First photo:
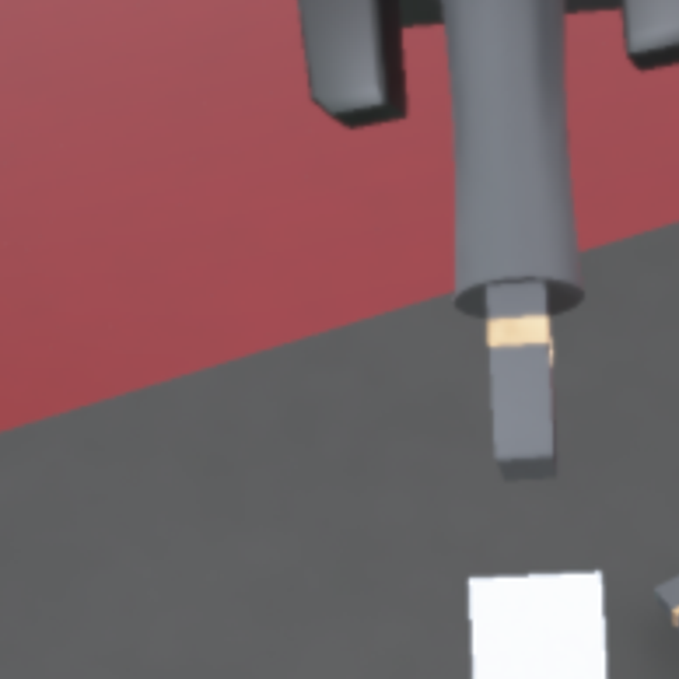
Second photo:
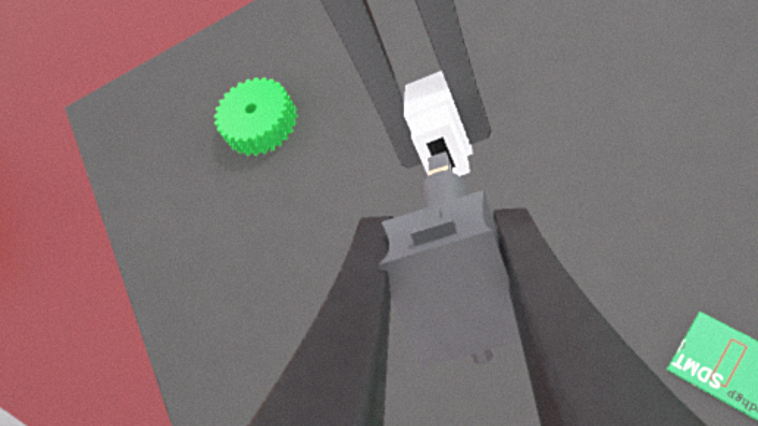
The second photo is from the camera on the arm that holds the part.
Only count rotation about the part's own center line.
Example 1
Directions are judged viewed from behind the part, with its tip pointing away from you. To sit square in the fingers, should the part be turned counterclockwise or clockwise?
Clockwise

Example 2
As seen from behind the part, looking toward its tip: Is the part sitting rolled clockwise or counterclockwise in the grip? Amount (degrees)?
Counterclockwise, 15°

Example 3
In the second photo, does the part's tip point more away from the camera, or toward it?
Away

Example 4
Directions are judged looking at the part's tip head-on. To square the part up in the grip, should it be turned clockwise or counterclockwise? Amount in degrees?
Counterclockwise, 15°
